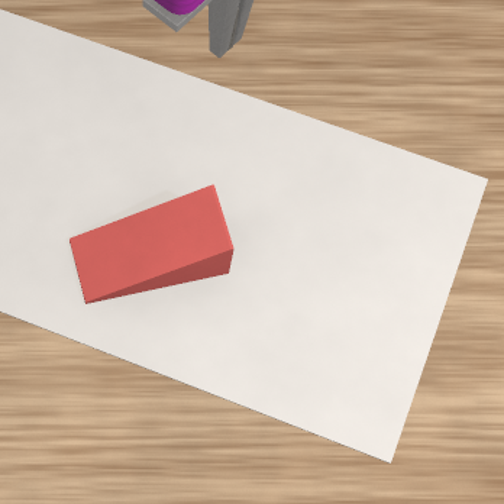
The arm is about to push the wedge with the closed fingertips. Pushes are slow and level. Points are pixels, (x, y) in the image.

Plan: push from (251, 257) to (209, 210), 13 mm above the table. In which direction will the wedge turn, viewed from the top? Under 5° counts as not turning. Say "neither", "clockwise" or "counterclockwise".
counterclockwise
